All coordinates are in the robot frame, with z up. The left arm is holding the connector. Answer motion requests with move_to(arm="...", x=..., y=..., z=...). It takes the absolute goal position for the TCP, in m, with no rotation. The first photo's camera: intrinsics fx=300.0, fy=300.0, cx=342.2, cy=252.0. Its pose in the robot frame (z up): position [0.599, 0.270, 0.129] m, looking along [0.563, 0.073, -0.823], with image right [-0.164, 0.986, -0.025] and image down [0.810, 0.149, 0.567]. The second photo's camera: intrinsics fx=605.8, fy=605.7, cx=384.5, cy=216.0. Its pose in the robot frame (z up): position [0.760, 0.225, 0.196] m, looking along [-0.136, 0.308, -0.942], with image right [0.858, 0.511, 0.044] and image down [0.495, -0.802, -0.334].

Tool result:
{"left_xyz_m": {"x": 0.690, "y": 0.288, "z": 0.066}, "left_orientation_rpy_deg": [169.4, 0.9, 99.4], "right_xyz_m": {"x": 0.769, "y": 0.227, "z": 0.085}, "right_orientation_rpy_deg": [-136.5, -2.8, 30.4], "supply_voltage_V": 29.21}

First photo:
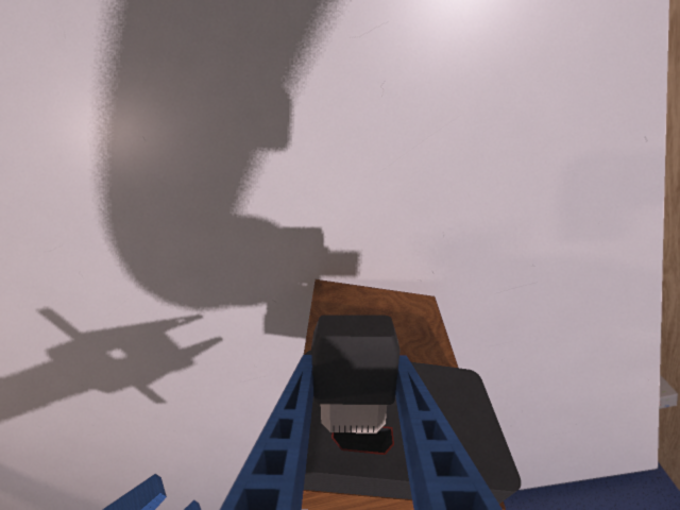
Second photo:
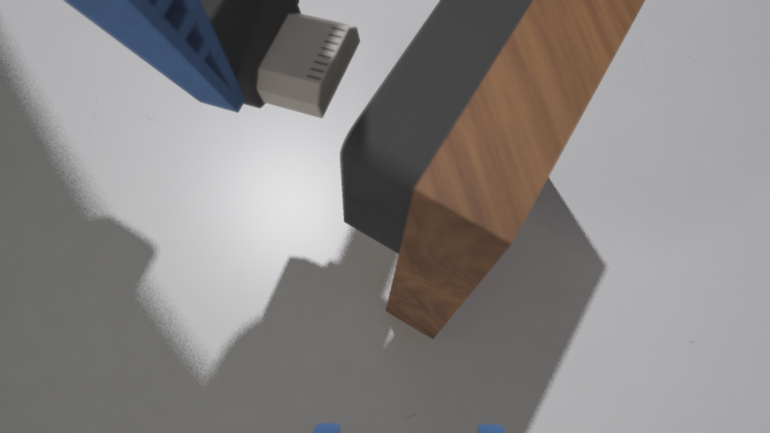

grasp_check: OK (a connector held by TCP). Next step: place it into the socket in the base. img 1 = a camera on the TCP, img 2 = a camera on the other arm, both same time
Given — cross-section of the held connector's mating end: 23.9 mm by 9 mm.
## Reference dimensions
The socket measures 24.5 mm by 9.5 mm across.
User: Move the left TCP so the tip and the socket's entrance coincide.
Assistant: move_to(arm="left", x=0.704, y=0.295, z=0.065)
